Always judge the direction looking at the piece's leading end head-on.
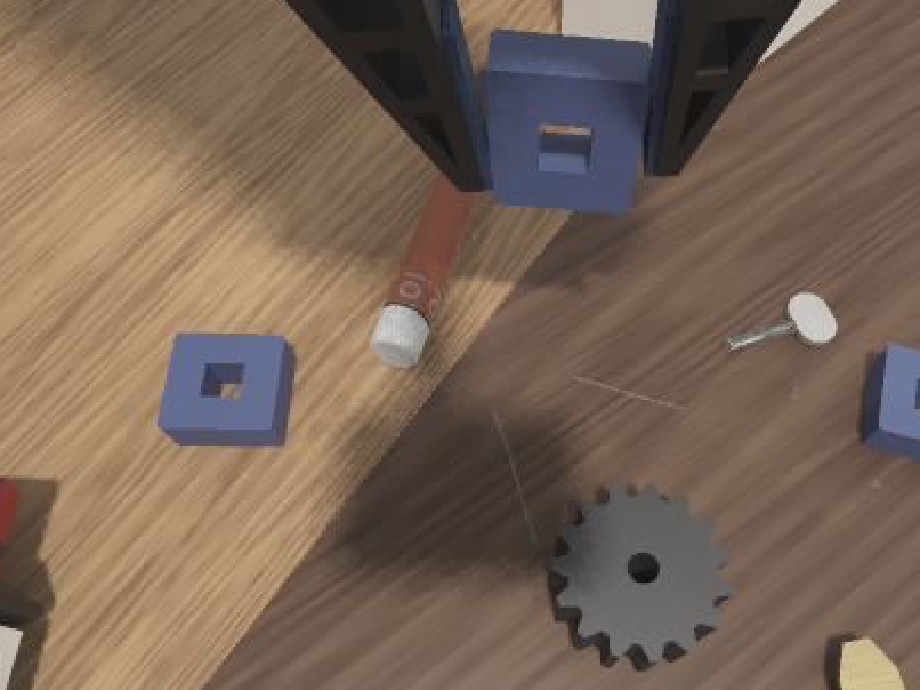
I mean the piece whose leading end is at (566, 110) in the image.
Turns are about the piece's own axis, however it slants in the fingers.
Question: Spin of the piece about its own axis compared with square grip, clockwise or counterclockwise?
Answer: counterclockwise
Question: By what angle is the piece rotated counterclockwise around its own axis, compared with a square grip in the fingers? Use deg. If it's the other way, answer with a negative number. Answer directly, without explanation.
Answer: +6
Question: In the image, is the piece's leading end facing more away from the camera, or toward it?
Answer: away
